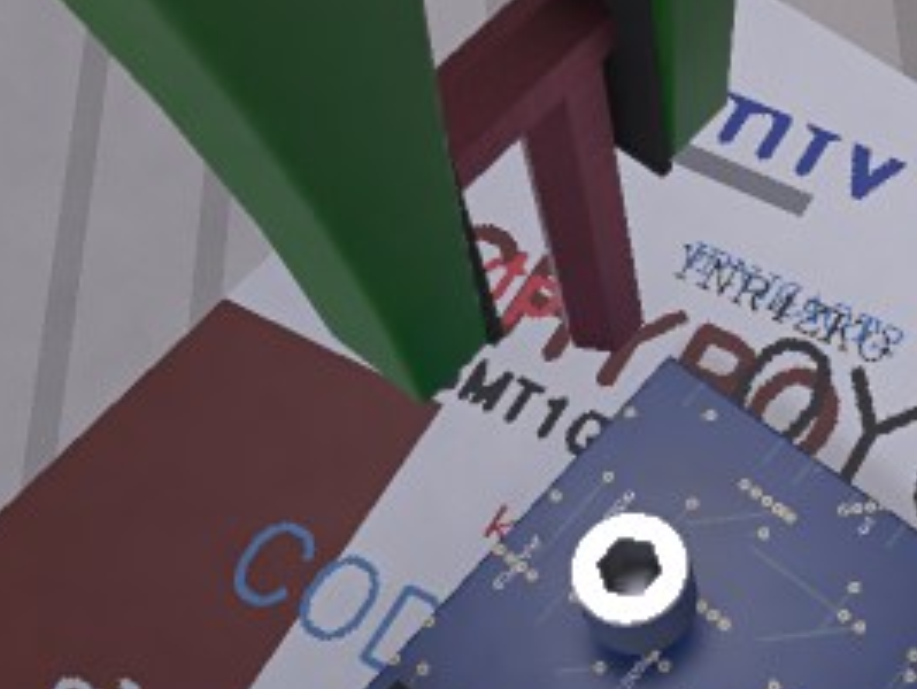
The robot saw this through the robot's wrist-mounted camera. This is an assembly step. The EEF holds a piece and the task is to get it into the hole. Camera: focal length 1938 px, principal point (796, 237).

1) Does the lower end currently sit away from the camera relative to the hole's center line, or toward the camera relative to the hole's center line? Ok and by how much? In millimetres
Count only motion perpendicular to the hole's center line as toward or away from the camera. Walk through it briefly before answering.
Lower end at (603, 320), hole at (629, 567)
Gap along the axis ≈ 53.9 mm
Pushed straight in, it lands at (673, 566)
Its miss has a component of 13.2 px toward the camera
Scale that way ≈ 8.88 px/mm
Offset = 13.2 / 8.88 = 1.5 mm
=> toward, 1.5 mm

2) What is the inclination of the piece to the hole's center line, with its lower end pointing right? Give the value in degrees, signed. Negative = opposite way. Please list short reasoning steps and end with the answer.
Lower end at (603, 320)
30 mm back along its center line: (559, 102)
If it were straight, that would be at (542, 109)
The difference has a component of 17.8 px right
At about 14.79 px/mm, that's 17.8 / 14.79 = 1.2 mm
Its back end leans asin(1.2 / 30) = 2° that way, so its lower end points left
=> -2

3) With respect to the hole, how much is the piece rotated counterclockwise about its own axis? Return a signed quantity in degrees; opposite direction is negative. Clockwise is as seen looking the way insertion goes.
0

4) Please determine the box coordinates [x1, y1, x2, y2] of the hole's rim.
[596, 536, 662, 597]

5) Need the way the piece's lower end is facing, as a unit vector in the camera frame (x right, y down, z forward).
[0.02, 0.53, 0.85]

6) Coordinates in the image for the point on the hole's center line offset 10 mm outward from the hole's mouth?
(617, 530)

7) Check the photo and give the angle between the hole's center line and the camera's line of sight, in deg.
23 deg

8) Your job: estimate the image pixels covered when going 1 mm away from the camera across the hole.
8.9

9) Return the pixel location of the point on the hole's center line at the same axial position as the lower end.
(546, 321)
